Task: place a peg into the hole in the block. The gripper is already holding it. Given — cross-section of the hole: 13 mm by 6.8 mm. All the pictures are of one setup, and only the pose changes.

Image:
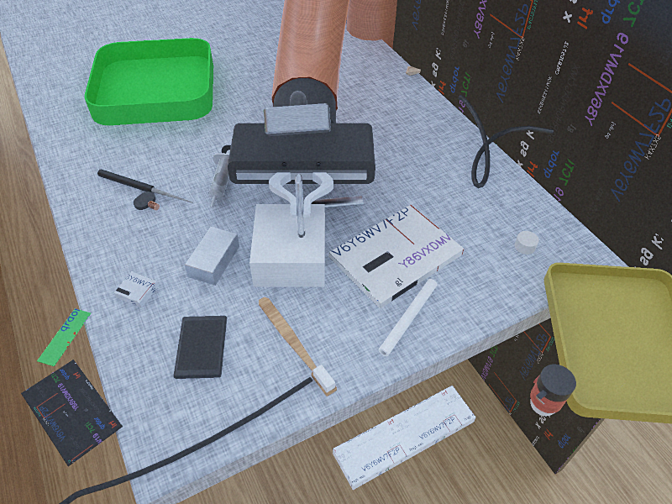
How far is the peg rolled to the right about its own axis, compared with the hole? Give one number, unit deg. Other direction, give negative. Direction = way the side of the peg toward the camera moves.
0
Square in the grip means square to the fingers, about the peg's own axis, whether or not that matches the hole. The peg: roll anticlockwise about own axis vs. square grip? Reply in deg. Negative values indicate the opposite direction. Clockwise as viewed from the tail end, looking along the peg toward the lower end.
0
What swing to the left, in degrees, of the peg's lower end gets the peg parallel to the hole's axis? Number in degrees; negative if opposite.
0
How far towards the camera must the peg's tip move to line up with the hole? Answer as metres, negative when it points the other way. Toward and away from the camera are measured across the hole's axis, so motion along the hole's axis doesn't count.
-0.0001
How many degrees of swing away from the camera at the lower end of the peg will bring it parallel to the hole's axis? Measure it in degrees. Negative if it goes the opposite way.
0
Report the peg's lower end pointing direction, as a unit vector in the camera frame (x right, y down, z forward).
[-0.01, 0.65, 0.76]

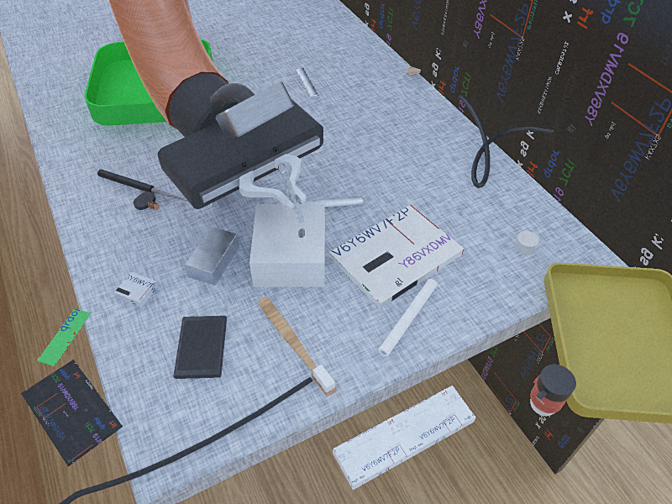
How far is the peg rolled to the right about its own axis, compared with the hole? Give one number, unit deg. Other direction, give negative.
12
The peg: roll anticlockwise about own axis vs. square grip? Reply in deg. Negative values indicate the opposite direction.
-26
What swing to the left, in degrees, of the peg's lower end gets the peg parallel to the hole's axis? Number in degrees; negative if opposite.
11
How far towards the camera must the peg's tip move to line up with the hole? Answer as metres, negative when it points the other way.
-0.0103
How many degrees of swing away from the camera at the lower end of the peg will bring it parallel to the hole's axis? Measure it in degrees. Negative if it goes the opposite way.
-3
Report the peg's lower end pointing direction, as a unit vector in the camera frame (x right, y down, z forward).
[0.18, 0.58, 0.79]

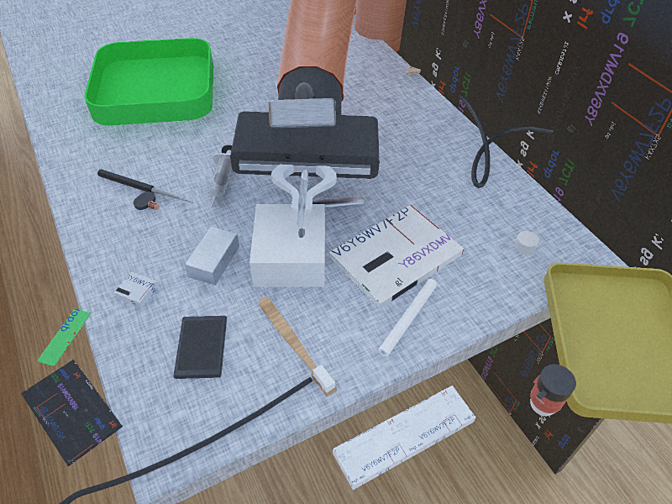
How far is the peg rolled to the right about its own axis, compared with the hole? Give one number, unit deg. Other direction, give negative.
-2
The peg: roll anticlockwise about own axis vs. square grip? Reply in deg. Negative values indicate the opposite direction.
0
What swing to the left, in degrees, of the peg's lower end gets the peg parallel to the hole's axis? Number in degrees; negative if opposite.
-6
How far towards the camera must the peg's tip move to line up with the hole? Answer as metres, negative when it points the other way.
0.0038
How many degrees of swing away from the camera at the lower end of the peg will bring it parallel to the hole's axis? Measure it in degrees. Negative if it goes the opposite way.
-4
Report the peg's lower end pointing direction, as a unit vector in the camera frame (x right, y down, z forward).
[-0.11, 0.59, 0.80]

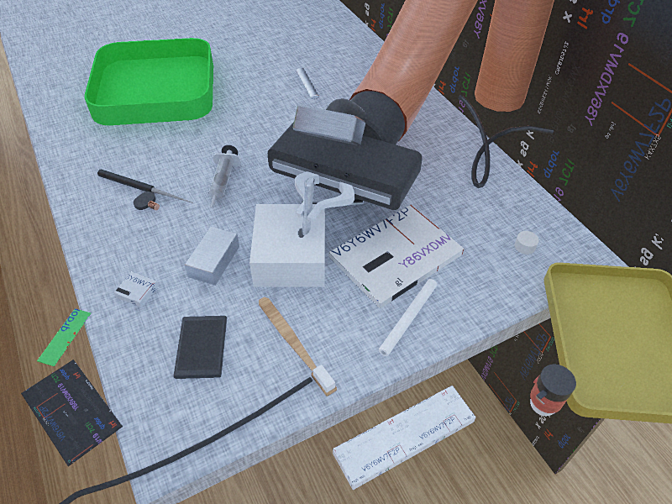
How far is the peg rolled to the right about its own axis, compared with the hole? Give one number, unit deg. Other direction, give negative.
-27
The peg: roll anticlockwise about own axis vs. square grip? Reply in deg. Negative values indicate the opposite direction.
-2
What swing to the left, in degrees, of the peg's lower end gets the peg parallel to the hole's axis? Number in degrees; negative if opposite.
-5
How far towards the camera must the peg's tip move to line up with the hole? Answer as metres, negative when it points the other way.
0.0013
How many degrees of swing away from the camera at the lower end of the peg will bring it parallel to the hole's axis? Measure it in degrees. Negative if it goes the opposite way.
-2
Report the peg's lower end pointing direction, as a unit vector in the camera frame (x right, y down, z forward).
[-0.09, 0.62, 0.78]

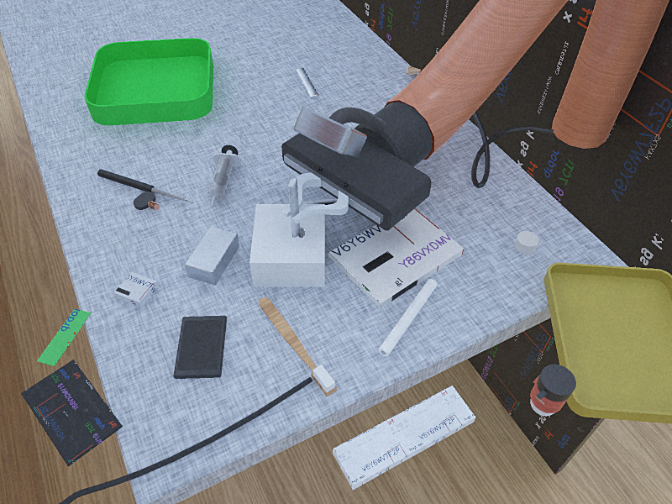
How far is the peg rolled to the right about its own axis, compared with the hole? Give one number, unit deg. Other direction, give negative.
-24
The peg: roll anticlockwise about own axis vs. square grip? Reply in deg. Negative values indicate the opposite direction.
19
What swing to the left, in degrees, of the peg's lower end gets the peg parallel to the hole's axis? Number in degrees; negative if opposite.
0
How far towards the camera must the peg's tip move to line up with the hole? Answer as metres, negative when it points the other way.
-0.0011
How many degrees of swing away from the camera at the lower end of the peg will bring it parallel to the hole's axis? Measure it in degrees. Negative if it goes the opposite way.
0
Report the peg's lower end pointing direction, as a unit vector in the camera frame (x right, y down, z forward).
[0.00, 0.65, 0.76]

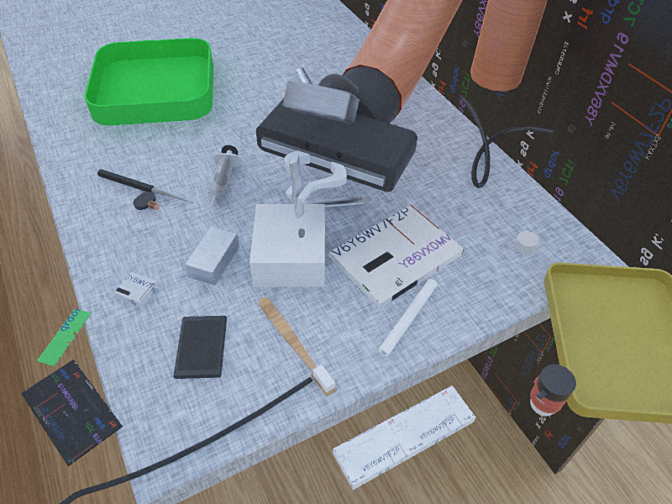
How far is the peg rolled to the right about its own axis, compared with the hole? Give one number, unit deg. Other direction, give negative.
-32
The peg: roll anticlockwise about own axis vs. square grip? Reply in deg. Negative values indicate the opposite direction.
-6
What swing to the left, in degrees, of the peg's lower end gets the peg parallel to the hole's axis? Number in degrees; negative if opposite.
2
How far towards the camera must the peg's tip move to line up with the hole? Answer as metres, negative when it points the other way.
-0.0029
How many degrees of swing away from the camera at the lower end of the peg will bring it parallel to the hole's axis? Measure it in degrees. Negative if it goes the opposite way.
0
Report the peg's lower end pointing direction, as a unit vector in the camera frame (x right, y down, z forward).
[0.03, 0.65, 0.76]

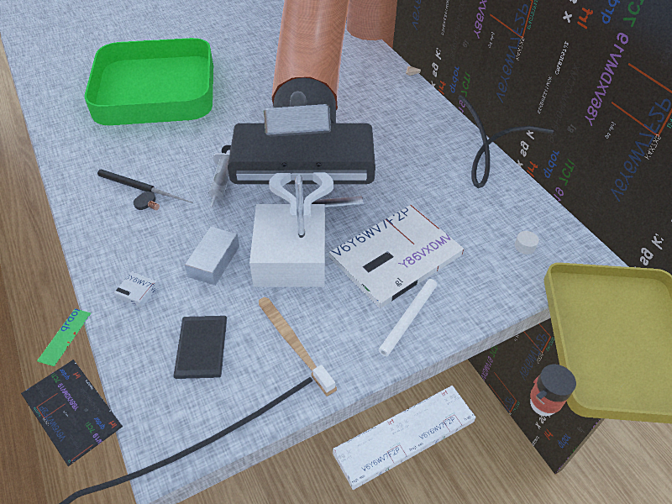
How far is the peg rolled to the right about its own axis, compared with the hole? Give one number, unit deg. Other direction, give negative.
0
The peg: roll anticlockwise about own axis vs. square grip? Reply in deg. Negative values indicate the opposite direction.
0
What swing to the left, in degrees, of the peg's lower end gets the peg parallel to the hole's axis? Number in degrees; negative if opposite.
0
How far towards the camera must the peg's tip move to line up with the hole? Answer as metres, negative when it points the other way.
0.0000
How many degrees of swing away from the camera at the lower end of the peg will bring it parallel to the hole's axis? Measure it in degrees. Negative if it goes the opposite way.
0
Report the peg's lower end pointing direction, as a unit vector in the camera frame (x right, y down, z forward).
[-0.01, 0.65, 0.76]

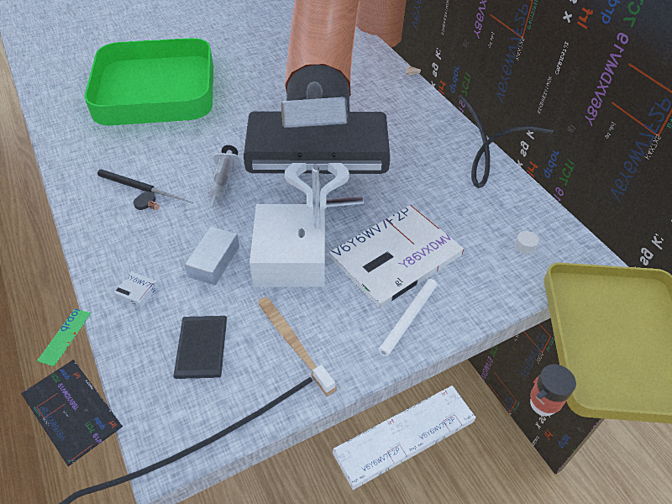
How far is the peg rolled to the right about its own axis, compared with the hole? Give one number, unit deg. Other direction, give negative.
8
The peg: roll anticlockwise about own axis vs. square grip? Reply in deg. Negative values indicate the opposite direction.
8
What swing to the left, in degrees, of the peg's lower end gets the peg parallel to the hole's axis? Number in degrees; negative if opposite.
0
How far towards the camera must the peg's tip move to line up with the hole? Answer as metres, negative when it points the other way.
0.0058
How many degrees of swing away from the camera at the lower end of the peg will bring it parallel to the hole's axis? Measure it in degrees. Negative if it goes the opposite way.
8
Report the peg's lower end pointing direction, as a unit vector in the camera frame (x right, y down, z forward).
[0.00, 0.75, 0.66]
